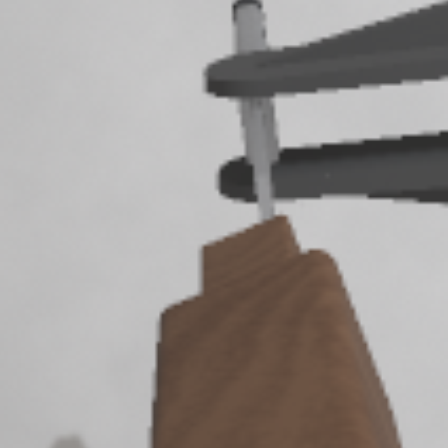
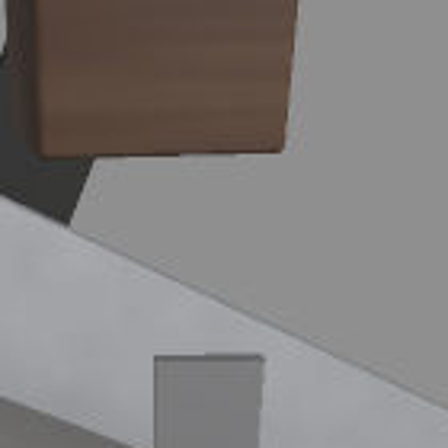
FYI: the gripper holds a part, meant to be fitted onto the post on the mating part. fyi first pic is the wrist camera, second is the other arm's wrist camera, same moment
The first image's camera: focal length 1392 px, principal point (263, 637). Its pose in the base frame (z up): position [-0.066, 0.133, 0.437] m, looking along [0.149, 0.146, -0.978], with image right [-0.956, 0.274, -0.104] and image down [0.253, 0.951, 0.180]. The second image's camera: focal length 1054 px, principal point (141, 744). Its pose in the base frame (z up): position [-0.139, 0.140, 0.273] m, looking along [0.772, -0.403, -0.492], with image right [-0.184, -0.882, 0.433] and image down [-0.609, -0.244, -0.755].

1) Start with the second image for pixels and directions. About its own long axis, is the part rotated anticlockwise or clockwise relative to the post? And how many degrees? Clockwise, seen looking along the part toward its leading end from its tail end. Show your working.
Across its leading end, its midline runs from (22, 146) to (261, 140)
Matched to the post, that would run from (20, 140) to (268, 145)
So it's rolled about 14° anticlockwise
Answer: anticlockwise, 14°
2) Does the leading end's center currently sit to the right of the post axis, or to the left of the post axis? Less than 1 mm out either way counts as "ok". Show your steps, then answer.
Leading end at (144, 143), post at (209, 357)
Gap along the axis ≈ 15.4 mm
Pushed straight on, it lands at (144, 355)
Its miss has a component of 65.2 px to the left
Scale that way ≈ 12.16 px/mm
Offset = 65.2 / 12.16 = 5.4 mm
Answer: left
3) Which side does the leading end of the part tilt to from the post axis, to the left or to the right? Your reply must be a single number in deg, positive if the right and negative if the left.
-1
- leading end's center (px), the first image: (271, 299)
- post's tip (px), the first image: (266, 211)
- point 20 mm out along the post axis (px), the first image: (271, 270)
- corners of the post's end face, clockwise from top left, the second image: (154, 354), (262, 353), (265, 360), (154, 361)
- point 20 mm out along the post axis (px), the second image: (221, 69)
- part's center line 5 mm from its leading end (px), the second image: (146, 62)
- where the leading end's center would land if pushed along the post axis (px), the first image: (267, 253)
